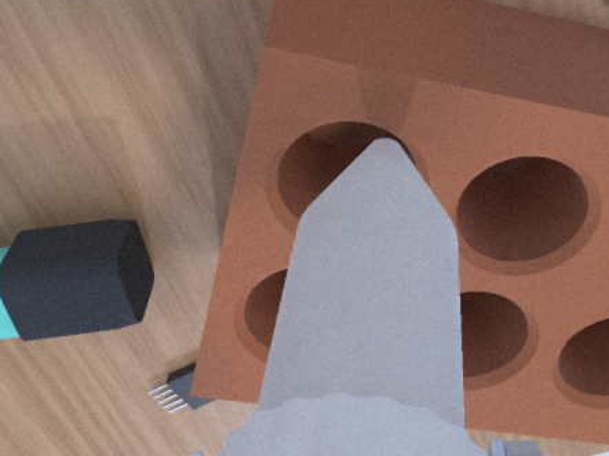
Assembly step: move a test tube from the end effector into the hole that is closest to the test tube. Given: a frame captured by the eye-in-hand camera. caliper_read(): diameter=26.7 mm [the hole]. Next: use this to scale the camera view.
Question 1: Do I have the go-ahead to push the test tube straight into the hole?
No. Tilt the test tube's back end 6.0° to the right and 2.9° toward the viewer, pivoting on its tip. Shift the test tube 7 mm to the left and 9 mm away from the viewer. Then guide it straight in.

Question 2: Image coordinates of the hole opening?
[347, 186]

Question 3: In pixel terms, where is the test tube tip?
[385, 151]

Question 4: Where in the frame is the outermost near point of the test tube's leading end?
[384, 138]

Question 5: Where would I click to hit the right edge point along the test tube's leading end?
[402, 152]

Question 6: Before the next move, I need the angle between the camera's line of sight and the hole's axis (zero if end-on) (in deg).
38.2

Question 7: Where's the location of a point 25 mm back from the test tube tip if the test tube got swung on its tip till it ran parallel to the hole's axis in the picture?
[392, 250]

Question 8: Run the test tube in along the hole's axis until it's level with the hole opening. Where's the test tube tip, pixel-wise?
[384, 144]
